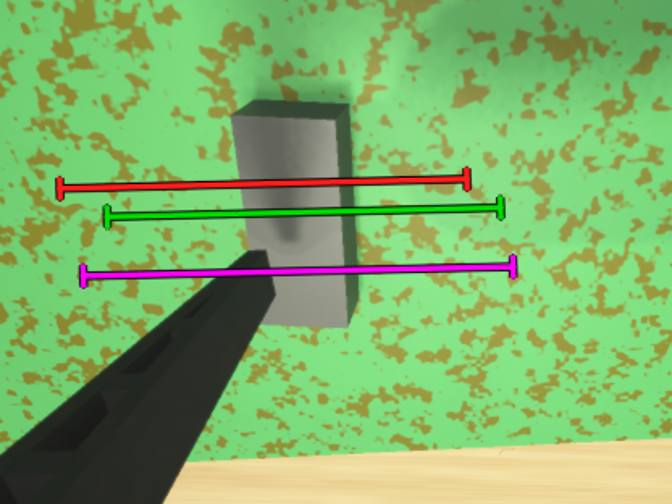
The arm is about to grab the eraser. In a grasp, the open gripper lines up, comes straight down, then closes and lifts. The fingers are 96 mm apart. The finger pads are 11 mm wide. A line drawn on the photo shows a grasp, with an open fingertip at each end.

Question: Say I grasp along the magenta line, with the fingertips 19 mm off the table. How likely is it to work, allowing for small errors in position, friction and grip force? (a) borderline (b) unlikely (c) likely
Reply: b
